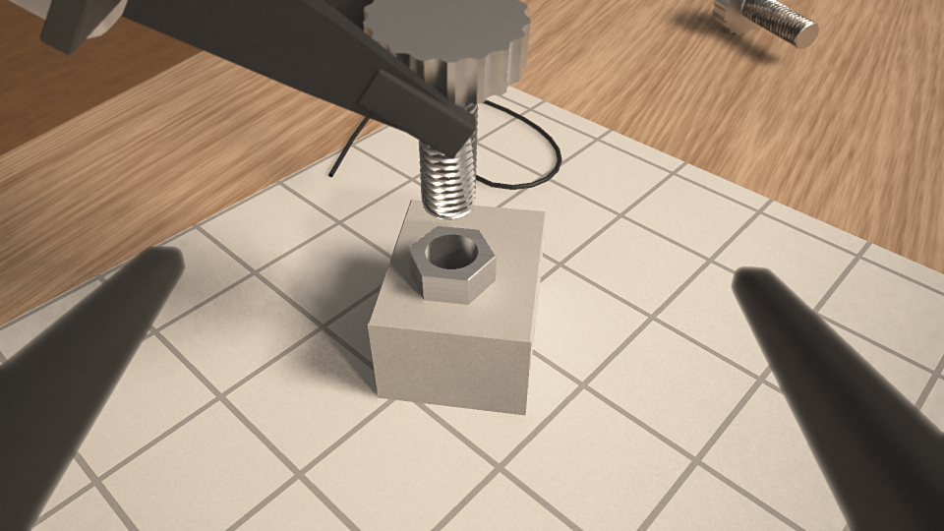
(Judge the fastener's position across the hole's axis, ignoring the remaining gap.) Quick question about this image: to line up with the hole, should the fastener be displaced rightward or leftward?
It should be displaced rightward.
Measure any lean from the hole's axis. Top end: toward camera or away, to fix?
away
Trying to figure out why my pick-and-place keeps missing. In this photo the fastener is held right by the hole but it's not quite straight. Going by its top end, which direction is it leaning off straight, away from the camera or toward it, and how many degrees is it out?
Toward the camera, 7°
